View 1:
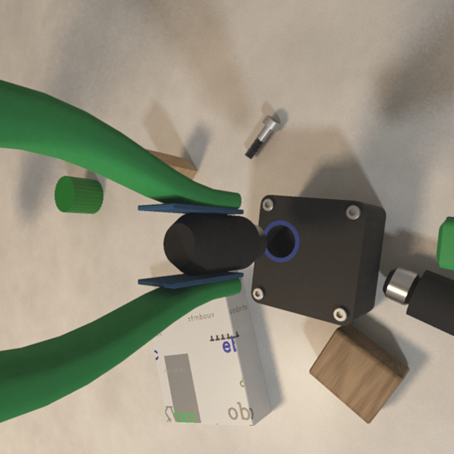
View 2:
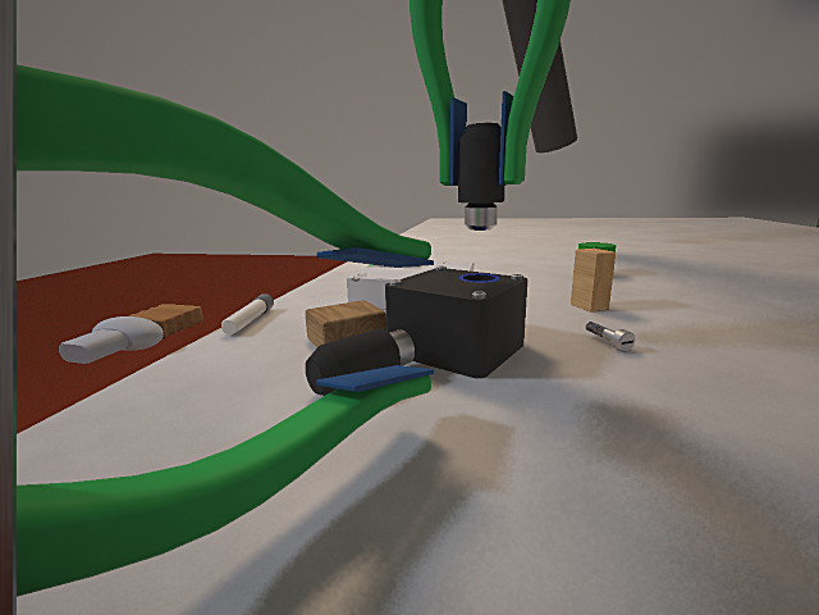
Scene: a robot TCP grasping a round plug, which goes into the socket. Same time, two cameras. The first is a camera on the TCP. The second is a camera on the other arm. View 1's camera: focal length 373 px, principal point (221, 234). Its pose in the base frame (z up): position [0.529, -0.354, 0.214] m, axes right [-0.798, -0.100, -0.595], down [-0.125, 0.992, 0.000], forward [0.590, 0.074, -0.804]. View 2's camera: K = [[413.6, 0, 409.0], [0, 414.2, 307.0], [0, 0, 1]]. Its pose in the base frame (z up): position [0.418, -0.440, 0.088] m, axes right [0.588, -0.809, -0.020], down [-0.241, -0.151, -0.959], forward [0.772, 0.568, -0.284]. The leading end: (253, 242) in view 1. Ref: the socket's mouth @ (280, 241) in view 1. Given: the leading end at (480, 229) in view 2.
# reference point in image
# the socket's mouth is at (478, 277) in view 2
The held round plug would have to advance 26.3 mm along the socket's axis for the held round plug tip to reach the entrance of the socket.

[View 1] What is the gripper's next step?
It's lined up and straight, so slide it straight in.
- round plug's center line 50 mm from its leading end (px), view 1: (180, 244)
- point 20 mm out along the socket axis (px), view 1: (260, 242)
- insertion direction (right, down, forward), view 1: [0.59, 0.00, 0.80]
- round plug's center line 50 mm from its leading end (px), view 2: (483, 127)
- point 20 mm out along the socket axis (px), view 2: (480, 241)
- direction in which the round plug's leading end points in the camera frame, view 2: [0.02, 0.96, 0.28]
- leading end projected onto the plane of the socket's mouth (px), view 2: (478, 277)
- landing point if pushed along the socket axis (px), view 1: (280, 241)
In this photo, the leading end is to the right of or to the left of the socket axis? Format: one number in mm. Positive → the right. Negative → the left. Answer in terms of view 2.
0.0
